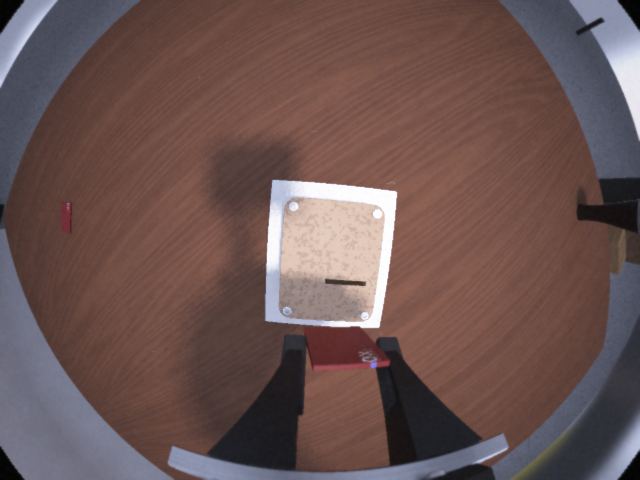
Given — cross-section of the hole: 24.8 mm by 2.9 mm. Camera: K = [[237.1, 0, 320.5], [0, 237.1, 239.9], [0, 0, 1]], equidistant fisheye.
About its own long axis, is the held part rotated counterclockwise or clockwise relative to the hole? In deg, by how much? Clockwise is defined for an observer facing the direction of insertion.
counterclockwise, 1°
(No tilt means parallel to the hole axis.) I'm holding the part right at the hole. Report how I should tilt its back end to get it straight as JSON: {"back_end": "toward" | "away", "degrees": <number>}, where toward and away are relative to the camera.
{"back_end": "away", "degrees": 4}
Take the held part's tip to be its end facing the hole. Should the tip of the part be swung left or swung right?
It should be swung right.
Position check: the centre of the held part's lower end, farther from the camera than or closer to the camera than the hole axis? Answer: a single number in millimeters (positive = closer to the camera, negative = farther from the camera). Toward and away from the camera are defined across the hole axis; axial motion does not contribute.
-2.5
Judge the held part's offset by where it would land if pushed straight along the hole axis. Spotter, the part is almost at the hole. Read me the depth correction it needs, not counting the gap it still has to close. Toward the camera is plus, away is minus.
+2.5 mm
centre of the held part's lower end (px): (332, 328)
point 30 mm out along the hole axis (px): (354, 301)
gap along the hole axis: 45.9 mm
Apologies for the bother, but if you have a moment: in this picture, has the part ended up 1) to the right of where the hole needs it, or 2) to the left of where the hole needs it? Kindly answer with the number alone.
2
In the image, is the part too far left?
Yes
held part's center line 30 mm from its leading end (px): (351, 363)
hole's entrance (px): (345, 282)
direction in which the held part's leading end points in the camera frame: [-0.15, -0.01, 0.99]
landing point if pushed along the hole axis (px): (326, 292)
